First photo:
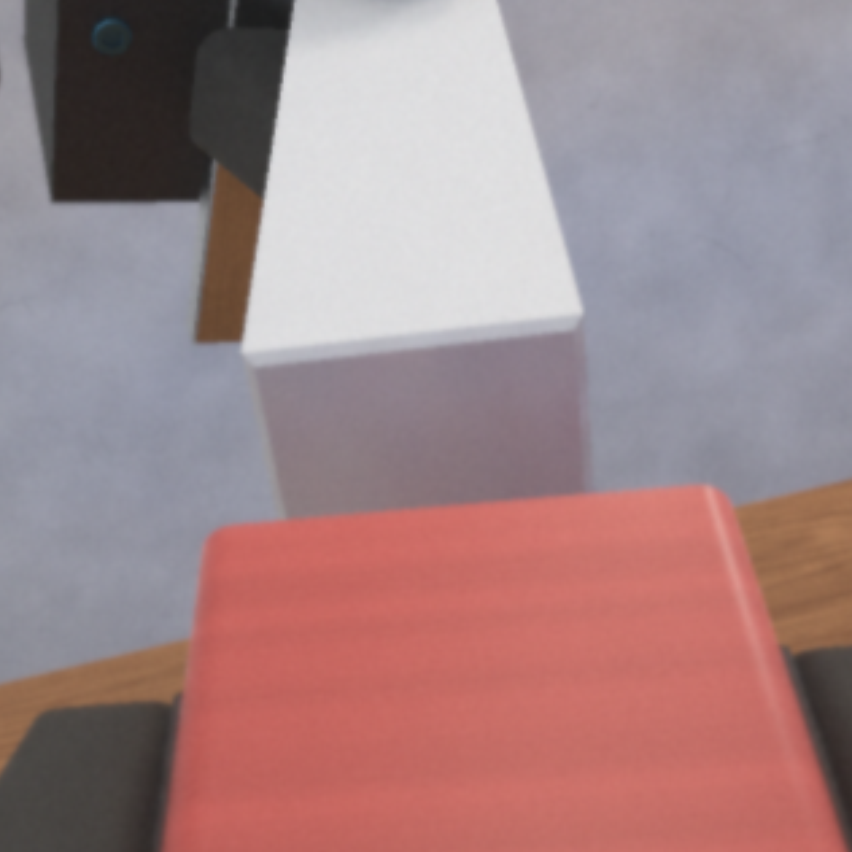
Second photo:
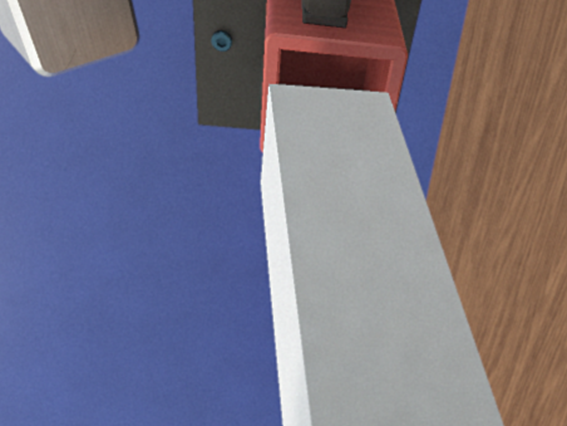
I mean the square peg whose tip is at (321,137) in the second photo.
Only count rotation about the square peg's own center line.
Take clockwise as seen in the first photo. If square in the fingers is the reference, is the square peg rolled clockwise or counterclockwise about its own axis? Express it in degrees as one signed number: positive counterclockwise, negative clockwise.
17

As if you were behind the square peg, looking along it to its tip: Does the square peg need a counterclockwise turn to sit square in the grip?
yes

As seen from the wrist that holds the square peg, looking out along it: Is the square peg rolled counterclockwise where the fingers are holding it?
no
